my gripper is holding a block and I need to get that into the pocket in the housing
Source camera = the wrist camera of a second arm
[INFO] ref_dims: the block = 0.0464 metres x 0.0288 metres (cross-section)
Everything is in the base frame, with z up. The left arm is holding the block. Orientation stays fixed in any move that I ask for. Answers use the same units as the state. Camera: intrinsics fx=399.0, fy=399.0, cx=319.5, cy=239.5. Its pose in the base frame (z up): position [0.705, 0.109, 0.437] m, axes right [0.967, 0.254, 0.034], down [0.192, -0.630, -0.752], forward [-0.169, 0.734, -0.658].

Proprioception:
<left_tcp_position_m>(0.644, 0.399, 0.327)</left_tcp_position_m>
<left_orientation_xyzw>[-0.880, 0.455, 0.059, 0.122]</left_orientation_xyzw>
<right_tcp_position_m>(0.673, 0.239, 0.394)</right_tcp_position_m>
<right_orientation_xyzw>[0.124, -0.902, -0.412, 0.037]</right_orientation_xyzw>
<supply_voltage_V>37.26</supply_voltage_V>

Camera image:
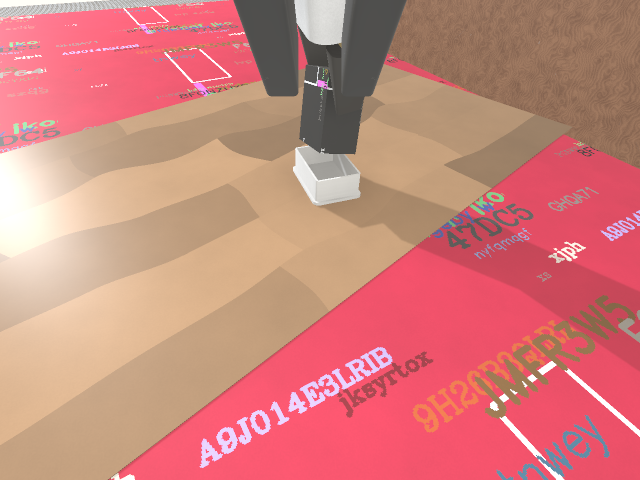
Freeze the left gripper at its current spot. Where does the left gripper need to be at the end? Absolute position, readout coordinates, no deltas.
(0.644, 0.399, 0.327)

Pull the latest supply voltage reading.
37.26 V
